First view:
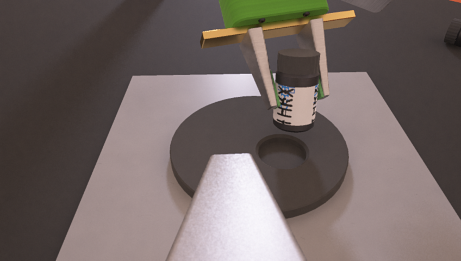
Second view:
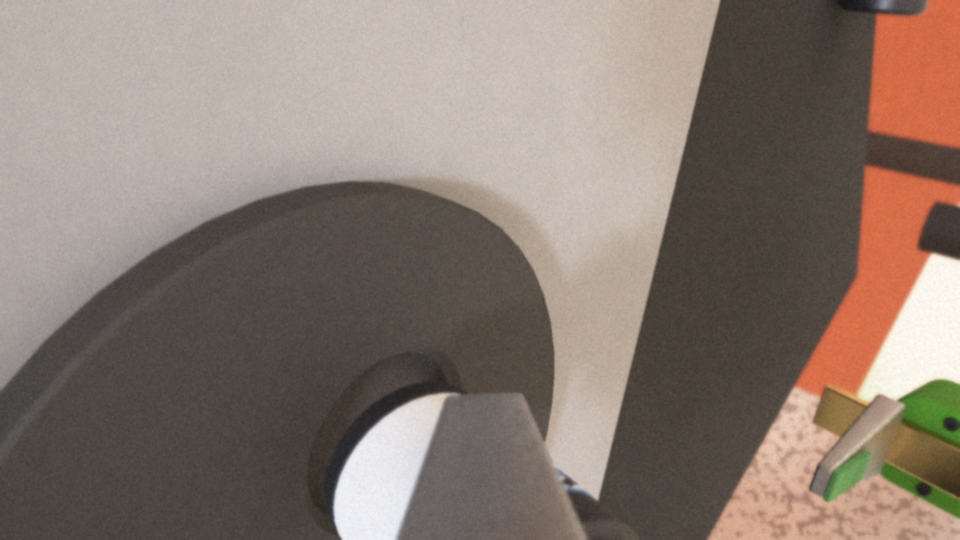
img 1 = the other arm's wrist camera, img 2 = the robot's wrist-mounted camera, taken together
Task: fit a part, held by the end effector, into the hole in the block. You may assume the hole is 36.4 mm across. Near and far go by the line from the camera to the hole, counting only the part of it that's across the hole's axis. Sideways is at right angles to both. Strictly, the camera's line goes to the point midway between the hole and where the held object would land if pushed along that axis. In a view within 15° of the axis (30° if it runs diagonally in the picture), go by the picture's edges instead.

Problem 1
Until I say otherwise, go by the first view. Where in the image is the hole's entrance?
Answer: (282, 150)

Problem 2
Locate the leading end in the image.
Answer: (293, 125)

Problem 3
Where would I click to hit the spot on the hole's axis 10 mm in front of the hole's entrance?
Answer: (283, 140)

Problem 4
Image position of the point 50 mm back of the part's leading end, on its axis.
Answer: (298, 59)

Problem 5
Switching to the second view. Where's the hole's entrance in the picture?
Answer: (390, 441)

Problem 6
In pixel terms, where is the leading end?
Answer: (404, 458)

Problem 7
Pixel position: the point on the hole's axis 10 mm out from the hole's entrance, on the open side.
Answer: (425, 466)

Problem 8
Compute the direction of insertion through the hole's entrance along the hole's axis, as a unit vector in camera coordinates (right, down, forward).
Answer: [-0.73, -0.32, 0.60]

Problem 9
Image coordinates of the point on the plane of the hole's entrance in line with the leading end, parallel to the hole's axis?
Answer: (349, 419)

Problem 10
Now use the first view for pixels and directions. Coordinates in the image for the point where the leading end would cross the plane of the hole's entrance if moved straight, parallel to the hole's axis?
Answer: (291, 140)

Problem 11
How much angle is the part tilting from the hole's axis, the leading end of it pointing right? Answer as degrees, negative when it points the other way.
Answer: +2

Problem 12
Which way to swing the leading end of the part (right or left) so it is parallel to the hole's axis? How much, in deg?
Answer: left, 2°

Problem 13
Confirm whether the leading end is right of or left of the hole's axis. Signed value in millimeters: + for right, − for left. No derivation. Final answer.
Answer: +6

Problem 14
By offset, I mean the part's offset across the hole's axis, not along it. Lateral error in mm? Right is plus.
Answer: 6 mm

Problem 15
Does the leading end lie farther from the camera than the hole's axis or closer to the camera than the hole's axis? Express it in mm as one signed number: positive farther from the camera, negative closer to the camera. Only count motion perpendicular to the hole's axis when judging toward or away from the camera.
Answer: +13

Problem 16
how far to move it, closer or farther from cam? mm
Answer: closer, 13 mm

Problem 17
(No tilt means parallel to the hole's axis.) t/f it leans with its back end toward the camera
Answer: false

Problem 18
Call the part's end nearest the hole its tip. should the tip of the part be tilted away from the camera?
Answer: yes

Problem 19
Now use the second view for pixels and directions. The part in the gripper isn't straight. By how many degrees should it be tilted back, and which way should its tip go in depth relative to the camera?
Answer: 11°, tip toward the camera
